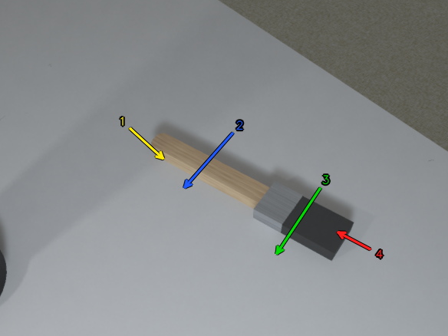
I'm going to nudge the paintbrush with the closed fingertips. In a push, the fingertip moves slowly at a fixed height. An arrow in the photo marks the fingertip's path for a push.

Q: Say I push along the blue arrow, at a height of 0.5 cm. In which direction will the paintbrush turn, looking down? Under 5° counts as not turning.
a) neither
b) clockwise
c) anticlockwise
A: c
